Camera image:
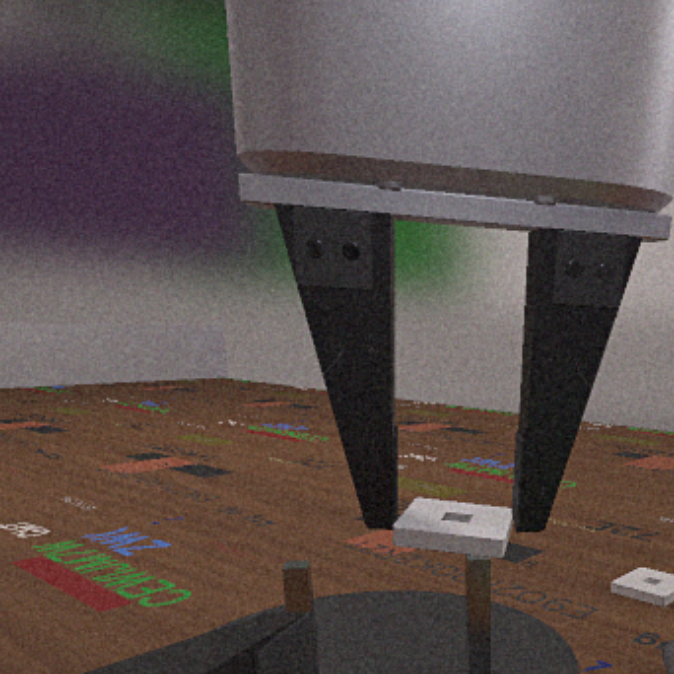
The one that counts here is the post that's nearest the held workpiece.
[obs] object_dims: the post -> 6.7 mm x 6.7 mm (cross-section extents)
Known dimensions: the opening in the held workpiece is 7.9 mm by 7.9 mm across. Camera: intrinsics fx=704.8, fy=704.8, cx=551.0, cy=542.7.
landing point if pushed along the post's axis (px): (456, 557)
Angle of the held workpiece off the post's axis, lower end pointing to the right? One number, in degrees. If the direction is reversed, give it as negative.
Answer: -5
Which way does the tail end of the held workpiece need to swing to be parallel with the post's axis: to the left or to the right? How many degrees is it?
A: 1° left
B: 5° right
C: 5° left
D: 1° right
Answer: C
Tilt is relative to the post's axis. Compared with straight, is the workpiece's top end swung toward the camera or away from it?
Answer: The top end is swung toward the camera.
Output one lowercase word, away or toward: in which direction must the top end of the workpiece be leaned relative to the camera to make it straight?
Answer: away
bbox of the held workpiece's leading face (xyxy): [391, 514, 512, 559]
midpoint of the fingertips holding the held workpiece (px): (456, 523)
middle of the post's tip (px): (477, 556)
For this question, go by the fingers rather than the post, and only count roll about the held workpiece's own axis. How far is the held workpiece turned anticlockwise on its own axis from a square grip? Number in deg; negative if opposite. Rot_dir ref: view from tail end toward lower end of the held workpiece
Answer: -11
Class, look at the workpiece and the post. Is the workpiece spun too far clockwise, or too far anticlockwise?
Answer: clockwise
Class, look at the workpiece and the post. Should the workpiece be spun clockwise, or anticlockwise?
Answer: anticlockwise
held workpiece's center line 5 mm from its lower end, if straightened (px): (456, 518)
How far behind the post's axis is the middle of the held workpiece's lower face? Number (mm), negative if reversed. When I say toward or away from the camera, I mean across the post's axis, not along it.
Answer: -1
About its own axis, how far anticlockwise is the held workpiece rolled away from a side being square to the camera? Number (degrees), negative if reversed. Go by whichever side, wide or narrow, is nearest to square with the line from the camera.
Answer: -8
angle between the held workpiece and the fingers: 3°
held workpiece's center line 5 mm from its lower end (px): (457, 518)
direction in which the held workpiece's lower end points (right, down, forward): [-0.11, 0.94, 0.32]
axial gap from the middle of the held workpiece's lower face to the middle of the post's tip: 7 mm
